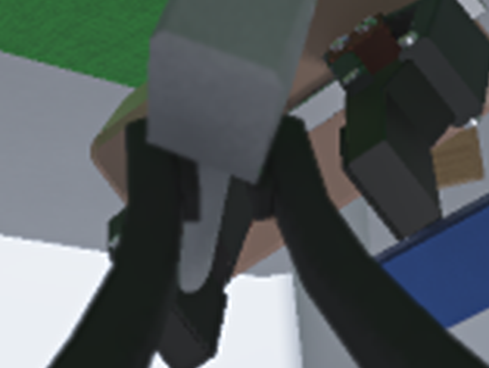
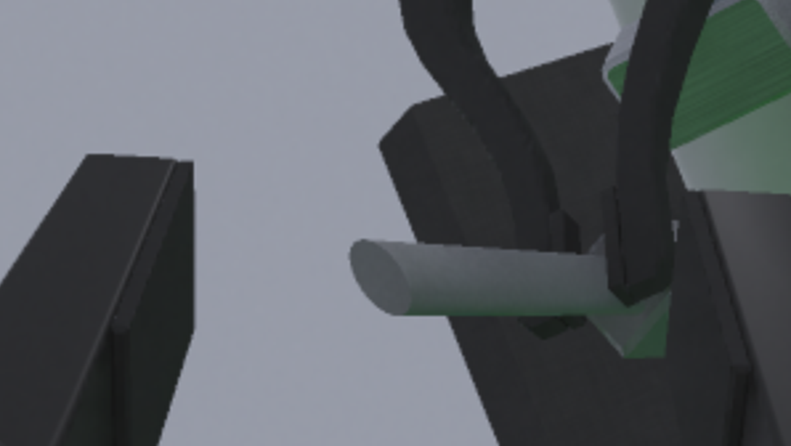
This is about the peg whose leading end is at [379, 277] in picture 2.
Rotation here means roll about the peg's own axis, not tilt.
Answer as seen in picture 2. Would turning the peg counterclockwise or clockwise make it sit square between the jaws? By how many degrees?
Clockwise, 25°

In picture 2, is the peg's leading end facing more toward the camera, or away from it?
Toward

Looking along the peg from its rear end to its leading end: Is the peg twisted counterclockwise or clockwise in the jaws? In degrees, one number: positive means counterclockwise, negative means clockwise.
-25
